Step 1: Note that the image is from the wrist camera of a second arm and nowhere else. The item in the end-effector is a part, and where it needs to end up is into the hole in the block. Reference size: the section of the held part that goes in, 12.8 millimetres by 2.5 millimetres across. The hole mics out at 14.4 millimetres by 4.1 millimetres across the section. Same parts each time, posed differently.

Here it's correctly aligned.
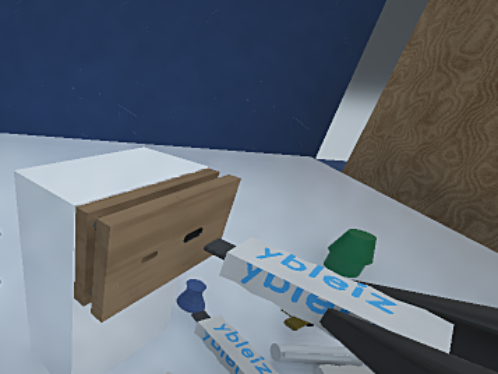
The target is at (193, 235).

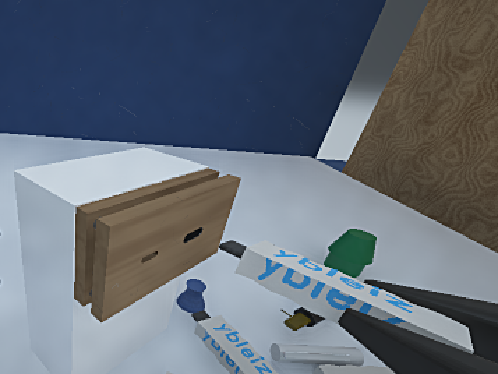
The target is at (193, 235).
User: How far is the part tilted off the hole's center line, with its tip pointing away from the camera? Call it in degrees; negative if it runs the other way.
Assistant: 0
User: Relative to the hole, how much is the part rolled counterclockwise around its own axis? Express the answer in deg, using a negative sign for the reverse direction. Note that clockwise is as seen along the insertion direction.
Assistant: -10
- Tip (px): (225, 244)
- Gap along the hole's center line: 13.1 mm

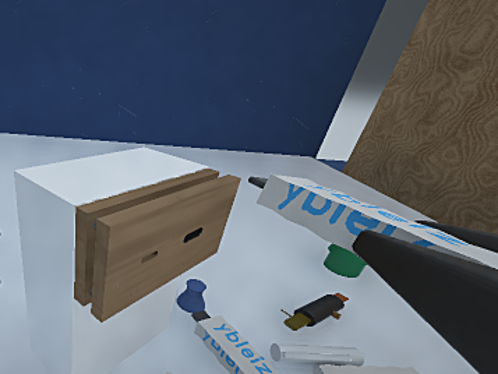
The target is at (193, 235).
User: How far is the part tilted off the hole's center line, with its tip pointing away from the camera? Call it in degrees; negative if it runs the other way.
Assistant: 18
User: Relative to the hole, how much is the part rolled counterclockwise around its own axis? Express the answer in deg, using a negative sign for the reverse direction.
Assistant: -9
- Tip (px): (258, 180)
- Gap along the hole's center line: 13.6 mm

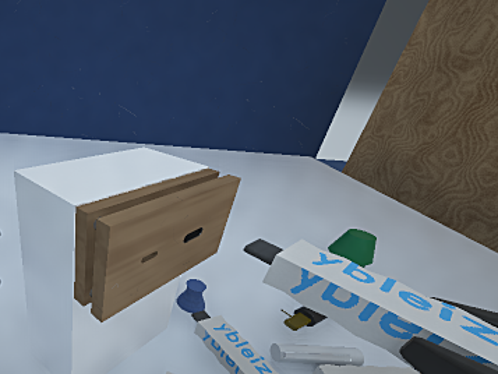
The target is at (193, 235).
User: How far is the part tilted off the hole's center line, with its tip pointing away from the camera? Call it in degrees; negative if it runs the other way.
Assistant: 1
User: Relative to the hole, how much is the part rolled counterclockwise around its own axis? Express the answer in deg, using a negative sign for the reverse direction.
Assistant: -2
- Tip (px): (251, 244)
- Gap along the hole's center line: 26.5 mm
